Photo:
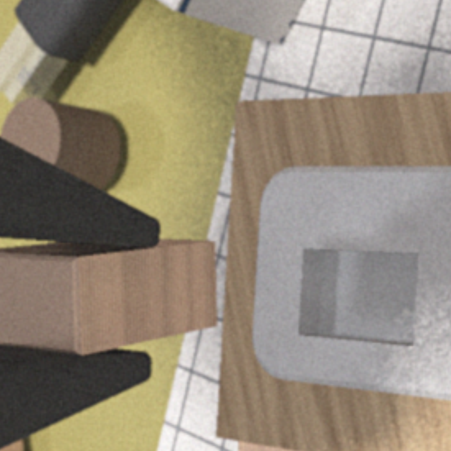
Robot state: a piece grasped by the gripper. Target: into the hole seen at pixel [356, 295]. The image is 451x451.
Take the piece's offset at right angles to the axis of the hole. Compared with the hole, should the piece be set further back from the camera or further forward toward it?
Further forward
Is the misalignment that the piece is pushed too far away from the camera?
Yes
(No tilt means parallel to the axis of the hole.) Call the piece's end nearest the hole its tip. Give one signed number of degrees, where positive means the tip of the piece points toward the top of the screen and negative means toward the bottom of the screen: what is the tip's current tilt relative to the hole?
7.4
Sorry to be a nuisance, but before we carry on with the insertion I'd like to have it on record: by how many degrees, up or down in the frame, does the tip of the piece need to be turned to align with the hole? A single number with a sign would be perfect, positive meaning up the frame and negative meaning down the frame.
-7.4°
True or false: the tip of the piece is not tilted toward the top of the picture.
False
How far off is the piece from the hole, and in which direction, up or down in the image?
1.2 mm up
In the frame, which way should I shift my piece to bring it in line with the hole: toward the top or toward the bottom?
bottom
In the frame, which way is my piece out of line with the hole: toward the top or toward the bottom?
top
